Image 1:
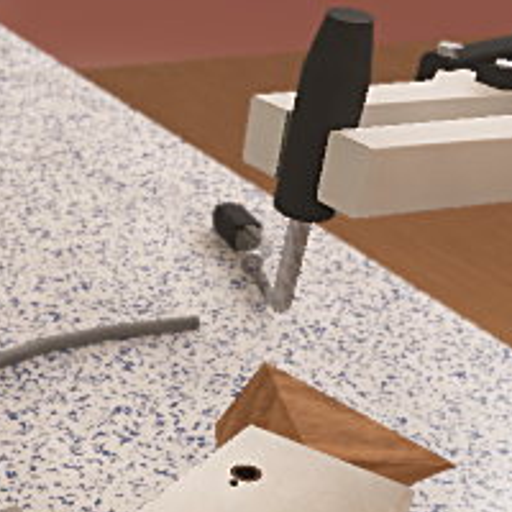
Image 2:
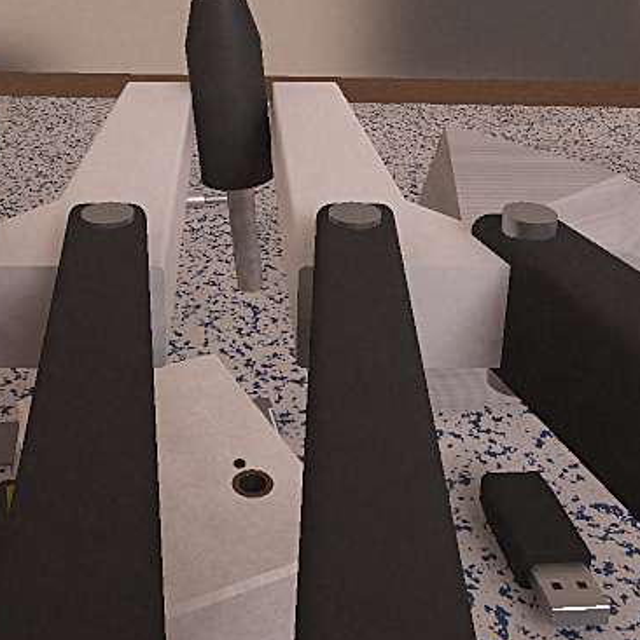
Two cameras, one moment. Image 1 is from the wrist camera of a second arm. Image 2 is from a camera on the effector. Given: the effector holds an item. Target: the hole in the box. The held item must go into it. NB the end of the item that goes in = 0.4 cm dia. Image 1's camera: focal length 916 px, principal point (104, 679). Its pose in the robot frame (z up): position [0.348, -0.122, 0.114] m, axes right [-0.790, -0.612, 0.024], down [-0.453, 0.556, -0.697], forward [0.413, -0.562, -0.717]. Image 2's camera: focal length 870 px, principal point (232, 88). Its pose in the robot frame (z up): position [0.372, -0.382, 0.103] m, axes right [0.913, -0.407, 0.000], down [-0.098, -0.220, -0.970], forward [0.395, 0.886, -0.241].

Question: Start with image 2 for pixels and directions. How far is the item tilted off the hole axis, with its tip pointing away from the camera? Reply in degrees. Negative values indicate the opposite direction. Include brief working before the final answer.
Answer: If it were straight, the item would be seen about 63° from end-on
It's seen about 63° from end-on
Its tail end leans 63 - 63 = 0°
Final answer: 0

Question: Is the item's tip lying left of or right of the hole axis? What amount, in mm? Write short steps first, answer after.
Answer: Tip at (250, 288), hole at (252, 483)
Gap along the axis ≈ 35.2 mm
Pushed straight in, it lands at (249, 489)
Its miss has a component of 3.0 px left
Scale that way ≈ 6.2 px/mm
Offset = 3.0 / 6.2 = 0.5 mm
Final answer: 0.5 mm left

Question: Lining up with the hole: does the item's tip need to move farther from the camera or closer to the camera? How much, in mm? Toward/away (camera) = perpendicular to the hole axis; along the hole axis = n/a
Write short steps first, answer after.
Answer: Image 2: tip at (250, 288), hole at (252, 483)
Image 1: tip at (279, 308), hole at (246, 473)
Let g be the gap along the axis, d the offset away from image 2's camera, and s the offset to the right in image 2
s ≈ -0.5 mm
In image 2 it looks 26.8 mm out along the axis: 0.78 g + 0.62 d = 26.8
In image 1 it looks 30.0 mm out along the axis: 0.84 g - 0.33 d + 0.42 s = 30.0
Solving: g = 35.4 mm, d = -1.4 mm
Final answer: 1.4 mm farther

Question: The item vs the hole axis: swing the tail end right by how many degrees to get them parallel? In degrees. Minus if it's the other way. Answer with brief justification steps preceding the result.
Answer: Tip at (250, 288)
30 mm back along its center line: (229, 98)
If it were straight, that would be at (252, 96)
The difference has a component of 22.8 px left
At about 7.02 px/mm, that's 22.8 / 7.02 = 3.2 mm
Its tail end leans asin(3.2 / 30) = 6° that way, so its tip points right
Final answer: 6
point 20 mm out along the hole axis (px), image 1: (260, 385)
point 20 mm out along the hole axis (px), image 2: (253, 373)
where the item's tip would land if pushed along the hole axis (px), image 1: (252, 472)

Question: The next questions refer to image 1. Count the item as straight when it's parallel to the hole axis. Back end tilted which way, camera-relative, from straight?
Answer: Toward the camera.

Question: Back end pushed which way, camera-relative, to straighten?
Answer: Away from the camera.
